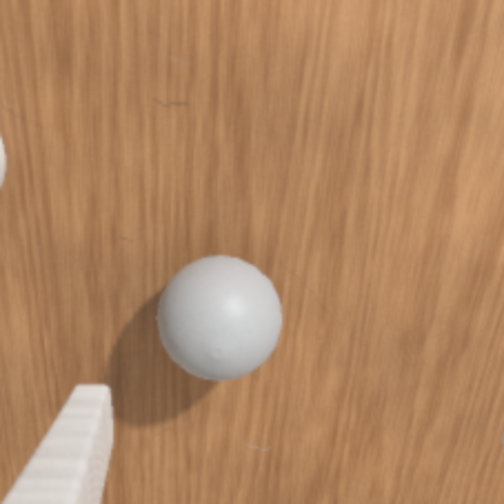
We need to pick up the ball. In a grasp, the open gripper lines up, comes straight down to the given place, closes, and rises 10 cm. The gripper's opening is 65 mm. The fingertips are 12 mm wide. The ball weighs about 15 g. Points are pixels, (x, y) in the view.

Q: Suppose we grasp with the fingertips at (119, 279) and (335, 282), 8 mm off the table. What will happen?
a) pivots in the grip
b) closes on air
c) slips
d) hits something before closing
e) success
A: e
